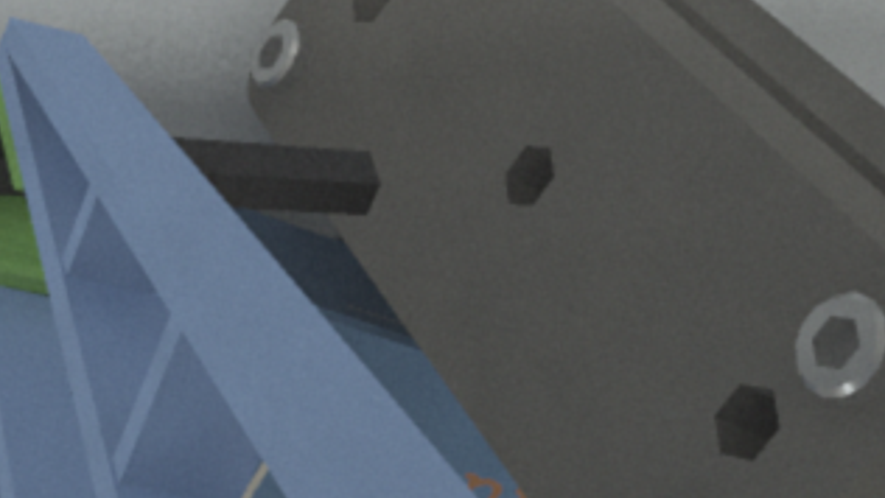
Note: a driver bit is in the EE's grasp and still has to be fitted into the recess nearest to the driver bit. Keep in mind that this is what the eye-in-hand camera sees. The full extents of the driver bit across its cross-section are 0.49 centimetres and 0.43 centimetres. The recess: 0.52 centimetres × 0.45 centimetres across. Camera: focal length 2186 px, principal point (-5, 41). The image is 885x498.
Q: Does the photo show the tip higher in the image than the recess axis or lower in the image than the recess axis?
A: Lower

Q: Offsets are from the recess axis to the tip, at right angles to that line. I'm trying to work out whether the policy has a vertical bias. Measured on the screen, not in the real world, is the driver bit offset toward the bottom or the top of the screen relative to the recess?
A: Bottom

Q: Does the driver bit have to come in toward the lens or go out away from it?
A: out

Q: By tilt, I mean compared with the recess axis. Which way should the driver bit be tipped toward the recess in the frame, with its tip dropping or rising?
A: dropping

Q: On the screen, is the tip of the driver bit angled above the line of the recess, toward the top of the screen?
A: Yes

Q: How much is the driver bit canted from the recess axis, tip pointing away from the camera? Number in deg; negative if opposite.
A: 6

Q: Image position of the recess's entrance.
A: (529, 175)

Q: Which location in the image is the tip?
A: (360, 183)

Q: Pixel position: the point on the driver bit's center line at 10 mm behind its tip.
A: (239, 175)

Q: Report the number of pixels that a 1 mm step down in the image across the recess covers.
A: 13.9

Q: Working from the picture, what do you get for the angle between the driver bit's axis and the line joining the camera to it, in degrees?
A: 51

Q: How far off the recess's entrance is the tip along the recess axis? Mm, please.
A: 16.0 mm

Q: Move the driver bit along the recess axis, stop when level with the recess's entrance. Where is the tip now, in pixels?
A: (531, 262)

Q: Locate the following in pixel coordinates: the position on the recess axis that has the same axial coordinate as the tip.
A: (362, 94)
